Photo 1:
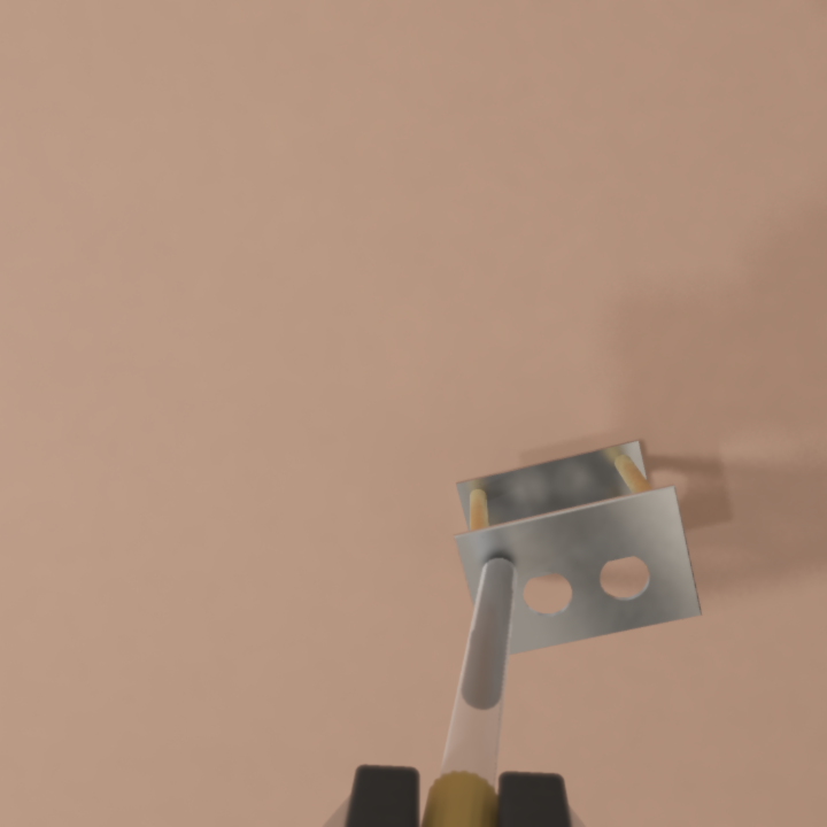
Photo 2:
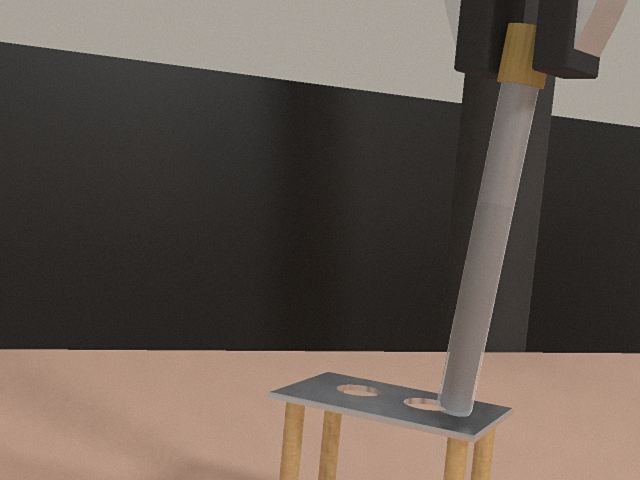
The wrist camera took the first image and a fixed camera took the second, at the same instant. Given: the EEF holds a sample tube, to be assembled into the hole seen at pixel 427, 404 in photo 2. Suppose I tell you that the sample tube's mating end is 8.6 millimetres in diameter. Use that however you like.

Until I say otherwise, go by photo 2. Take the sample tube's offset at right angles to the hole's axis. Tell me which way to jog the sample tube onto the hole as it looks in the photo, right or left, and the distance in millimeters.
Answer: Left, 6.7 millimeters

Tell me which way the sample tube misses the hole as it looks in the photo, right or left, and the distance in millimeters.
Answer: Right, 6.7 millimeters

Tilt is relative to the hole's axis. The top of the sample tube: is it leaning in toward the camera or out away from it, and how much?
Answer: In toward the camera, 3.1 degrees

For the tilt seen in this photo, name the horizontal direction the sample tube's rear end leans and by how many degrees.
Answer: Right, 5.3°

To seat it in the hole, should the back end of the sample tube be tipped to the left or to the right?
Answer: left

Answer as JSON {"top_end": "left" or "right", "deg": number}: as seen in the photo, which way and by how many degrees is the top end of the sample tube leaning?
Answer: {"top_end": "right", "deg": 5.3}

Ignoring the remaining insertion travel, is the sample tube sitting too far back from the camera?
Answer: No.

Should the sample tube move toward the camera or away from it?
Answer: away
